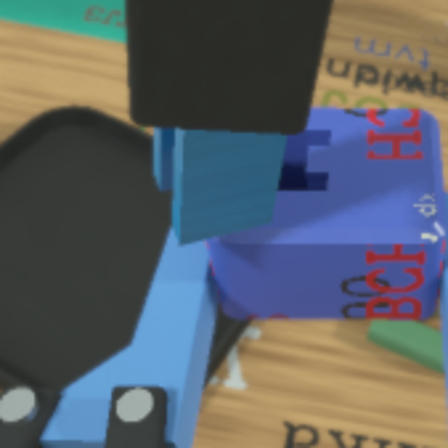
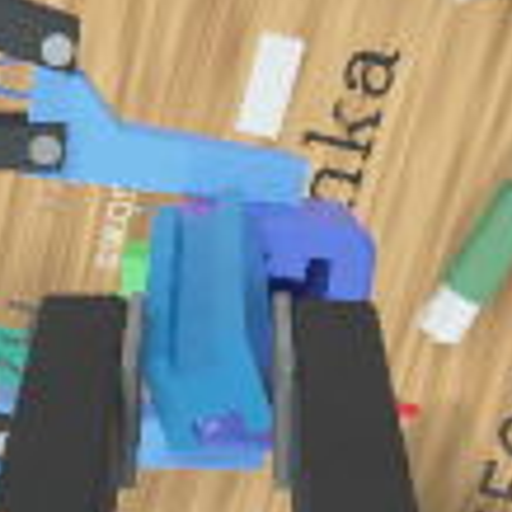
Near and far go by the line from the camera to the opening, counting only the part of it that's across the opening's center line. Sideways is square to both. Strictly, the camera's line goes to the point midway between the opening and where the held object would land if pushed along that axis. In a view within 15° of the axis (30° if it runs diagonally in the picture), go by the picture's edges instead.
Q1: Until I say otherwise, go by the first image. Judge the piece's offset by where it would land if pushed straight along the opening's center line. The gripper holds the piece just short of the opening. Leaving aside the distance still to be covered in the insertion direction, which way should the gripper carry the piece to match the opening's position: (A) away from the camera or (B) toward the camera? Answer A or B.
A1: A
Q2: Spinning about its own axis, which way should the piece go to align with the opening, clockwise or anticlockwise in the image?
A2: It should go clockwise.
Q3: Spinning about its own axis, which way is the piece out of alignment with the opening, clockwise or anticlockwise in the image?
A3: It's out anticlockwise.
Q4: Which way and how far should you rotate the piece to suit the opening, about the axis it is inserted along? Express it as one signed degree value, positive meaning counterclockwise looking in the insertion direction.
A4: -26°
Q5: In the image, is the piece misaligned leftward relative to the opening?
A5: Yes
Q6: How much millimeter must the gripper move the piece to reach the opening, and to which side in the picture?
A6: 12 mm to the right
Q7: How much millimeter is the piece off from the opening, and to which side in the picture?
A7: 12 mm to the left
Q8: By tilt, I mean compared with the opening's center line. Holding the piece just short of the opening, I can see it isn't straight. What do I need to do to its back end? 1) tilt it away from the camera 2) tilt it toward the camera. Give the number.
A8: 1
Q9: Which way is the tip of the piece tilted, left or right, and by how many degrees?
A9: Left, 10 degrees
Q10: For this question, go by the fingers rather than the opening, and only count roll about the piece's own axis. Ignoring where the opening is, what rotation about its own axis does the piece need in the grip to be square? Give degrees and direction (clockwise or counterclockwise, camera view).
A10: 19° clockwise
